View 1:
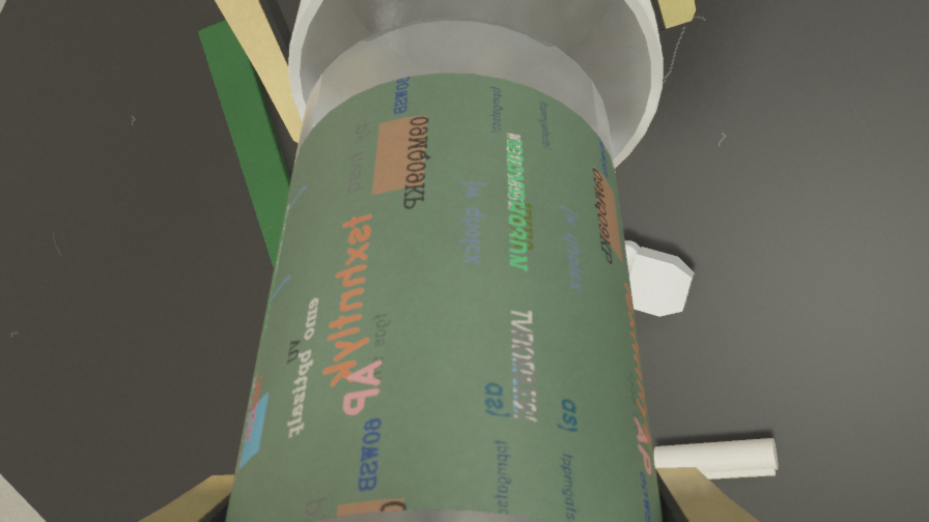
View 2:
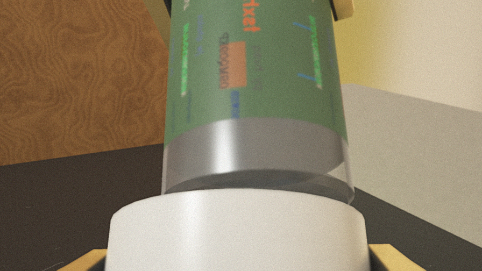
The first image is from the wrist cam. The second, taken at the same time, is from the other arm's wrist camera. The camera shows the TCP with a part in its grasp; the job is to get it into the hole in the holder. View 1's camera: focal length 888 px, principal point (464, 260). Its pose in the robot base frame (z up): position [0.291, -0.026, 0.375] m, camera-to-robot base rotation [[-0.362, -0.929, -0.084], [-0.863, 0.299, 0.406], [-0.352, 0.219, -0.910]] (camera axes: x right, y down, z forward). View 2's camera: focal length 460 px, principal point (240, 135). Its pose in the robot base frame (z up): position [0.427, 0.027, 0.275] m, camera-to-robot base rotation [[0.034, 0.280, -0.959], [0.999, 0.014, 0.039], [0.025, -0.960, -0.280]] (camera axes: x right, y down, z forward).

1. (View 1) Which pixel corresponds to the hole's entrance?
(474, 92)
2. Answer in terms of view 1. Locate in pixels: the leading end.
(456, 138)
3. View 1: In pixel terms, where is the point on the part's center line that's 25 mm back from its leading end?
(453, 236)
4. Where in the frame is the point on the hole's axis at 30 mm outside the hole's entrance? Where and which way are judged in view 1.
(470, 208)
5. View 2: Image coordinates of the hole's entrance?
(237, 226)
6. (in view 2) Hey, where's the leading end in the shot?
(257, 209)
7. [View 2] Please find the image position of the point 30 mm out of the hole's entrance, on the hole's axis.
(237, 132)
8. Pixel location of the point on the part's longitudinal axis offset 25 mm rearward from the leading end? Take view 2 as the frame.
(254, 134)
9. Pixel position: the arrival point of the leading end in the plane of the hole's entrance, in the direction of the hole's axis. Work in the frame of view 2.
(257, 229)
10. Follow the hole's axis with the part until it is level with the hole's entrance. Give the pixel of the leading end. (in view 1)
(457, 117)
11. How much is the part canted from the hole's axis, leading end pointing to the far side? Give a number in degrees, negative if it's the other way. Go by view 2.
0
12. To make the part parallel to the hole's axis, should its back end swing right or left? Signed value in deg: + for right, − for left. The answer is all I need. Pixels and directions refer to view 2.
1
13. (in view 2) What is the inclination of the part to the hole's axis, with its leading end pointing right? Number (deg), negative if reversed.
1
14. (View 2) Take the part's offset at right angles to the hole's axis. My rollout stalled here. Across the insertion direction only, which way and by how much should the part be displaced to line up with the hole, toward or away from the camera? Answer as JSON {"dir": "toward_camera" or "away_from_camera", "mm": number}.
{"dir": "toward_camera", "mm": 4.0}
